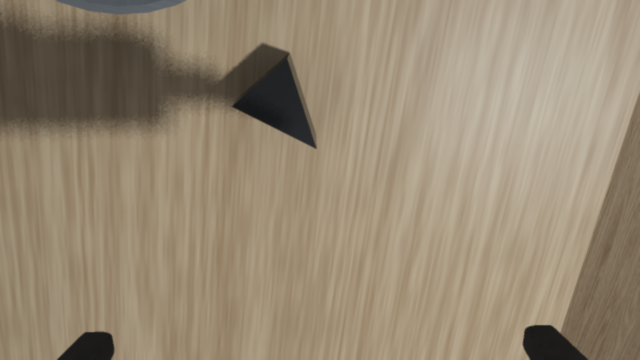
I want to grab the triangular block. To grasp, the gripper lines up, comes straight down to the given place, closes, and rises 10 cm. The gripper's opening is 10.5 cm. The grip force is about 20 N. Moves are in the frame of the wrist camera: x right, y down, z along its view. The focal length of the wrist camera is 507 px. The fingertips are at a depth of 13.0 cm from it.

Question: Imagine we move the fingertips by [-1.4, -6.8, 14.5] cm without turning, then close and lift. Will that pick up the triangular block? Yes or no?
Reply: Yes

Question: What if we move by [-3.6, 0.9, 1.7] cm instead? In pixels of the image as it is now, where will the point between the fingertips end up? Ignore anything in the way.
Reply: [195, 354]

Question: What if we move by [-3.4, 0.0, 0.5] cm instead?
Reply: [189, 333]

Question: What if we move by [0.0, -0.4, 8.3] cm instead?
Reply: [319, 267]

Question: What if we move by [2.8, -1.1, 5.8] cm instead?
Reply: [393, 260]

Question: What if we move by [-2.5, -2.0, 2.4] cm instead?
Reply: [235, 248]

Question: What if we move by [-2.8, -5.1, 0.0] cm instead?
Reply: [208, 139]

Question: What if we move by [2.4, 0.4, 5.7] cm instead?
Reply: [383, 301]
